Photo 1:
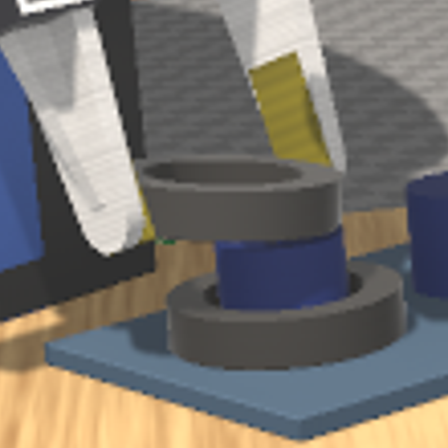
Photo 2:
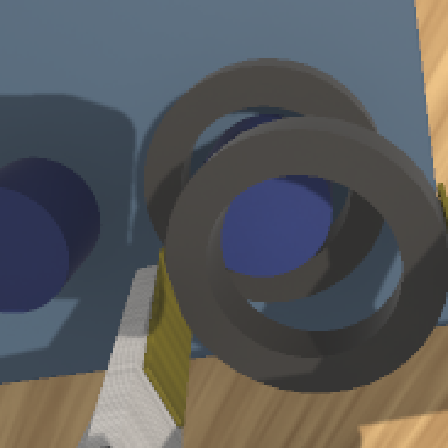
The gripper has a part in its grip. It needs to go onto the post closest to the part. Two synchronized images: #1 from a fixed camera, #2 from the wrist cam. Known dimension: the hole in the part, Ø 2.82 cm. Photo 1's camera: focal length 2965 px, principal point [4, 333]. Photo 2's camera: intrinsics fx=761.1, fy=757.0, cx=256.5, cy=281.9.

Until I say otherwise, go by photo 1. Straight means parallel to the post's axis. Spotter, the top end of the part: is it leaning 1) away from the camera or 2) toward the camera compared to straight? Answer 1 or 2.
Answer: 1
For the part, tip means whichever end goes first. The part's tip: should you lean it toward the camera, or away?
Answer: away
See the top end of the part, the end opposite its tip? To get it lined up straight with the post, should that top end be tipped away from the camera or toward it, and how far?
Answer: Toward the camera, 4 degrees.
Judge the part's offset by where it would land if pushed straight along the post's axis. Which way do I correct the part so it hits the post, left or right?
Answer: right
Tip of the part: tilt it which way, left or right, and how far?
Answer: 6° to the right
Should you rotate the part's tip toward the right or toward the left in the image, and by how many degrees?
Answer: Toward the right, 6°
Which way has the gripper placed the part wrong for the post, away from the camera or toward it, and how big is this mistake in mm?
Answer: Away from the camera, 1 mm.
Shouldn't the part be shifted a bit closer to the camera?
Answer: Yes
